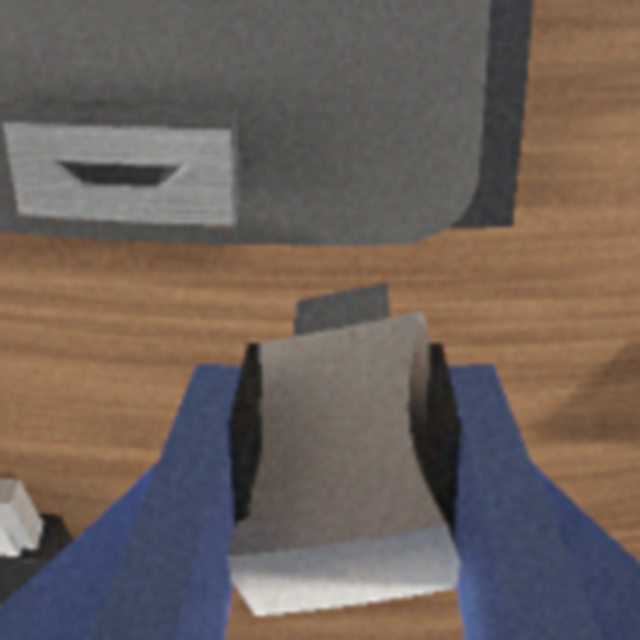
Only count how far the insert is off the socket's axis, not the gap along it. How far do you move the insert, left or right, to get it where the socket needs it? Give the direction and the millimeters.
28.9 mm left
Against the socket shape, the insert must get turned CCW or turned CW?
CW
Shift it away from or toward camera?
Toward
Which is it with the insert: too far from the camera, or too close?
Too far from the camera, 12.0 mm.
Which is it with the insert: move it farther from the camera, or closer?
Move it closer to the camera, 12.0 mm.
